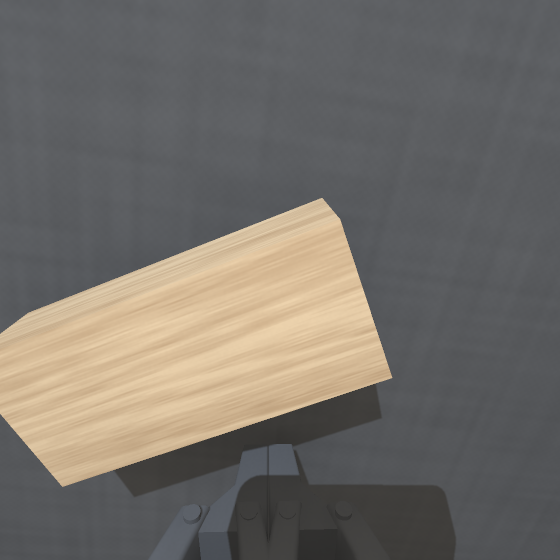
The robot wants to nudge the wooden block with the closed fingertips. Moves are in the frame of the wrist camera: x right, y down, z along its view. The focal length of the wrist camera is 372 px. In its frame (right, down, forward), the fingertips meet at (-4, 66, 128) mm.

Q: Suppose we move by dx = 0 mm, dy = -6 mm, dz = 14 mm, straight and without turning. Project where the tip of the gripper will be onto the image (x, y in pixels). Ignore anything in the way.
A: (268, 436)

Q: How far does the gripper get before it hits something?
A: About 8 mm
